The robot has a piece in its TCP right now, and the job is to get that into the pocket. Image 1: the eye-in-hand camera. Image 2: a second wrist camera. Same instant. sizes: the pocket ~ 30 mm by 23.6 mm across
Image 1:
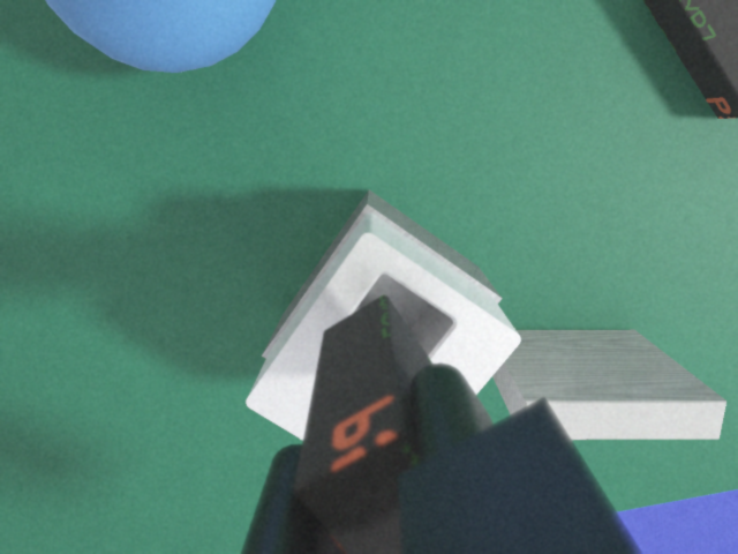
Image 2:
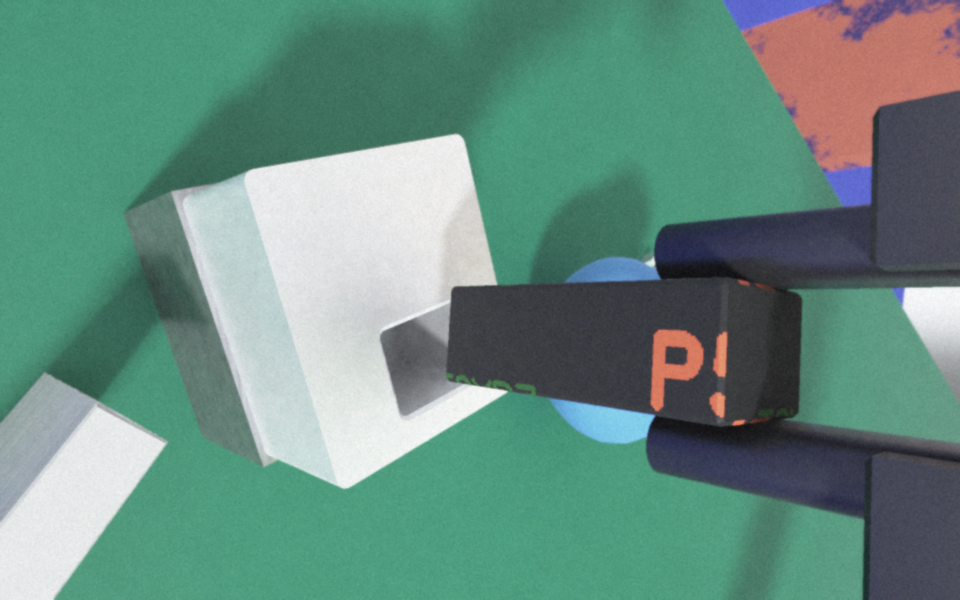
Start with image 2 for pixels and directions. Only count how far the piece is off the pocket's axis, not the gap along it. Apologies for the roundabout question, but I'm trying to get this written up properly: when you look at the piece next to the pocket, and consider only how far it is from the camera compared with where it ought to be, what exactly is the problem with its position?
It's too far from the camera
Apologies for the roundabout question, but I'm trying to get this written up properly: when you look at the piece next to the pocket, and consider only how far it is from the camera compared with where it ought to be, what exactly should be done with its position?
Move it closer to the camera
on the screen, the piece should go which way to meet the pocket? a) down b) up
a
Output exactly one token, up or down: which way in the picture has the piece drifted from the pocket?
up
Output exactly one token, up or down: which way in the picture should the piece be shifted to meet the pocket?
down
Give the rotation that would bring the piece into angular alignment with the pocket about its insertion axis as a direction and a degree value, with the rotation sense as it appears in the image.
anticlockwise 22 deg
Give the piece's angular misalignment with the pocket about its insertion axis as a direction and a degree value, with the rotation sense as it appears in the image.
clockwise 22 deg
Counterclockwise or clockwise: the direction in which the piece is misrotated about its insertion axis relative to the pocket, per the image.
clockwise
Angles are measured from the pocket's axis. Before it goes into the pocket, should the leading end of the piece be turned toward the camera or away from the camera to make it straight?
toward
